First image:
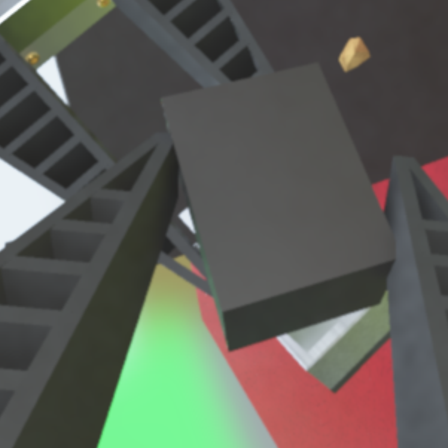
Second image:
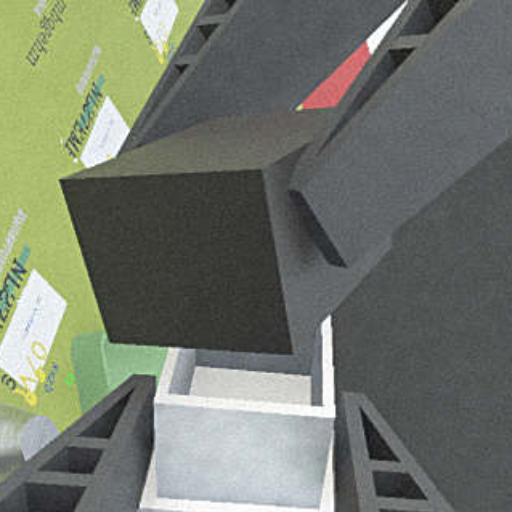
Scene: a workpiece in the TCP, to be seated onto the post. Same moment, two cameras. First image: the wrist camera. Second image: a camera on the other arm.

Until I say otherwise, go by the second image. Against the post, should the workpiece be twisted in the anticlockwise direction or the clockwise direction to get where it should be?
anticlockwise

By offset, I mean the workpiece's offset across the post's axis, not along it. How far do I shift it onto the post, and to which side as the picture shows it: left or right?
1.2 mm to the left

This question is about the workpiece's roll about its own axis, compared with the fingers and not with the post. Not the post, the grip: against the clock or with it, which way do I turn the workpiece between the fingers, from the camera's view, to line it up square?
with

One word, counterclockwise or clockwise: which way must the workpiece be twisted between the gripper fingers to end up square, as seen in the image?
clockwise

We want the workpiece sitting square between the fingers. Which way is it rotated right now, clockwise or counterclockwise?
Right now it's rotated counterclockwise, by 23°.

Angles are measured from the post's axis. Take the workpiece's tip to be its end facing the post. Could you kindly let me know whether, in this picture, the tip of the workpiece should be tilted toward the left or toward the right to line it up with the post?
The tip should be tilted toward the left.

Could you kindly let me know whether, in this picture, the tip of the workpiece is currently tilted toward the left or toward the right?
The tip is tilted toward the right.

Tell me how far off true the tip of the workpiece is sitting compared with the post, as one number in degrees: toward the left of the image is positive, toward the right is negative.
-14°

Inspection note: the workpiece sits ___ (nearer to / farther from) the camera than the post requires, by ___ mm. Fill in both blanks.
Farther from, 4.2 mm

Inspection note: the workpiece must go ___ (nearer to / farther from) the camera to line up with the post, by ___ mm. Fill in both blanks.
Nearer to, 4.2 mm

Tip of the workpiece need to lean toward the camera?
No

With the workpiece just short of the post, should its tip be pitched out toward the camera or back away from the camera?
Back away from the camera

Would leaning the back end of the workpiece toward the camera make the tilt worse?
No
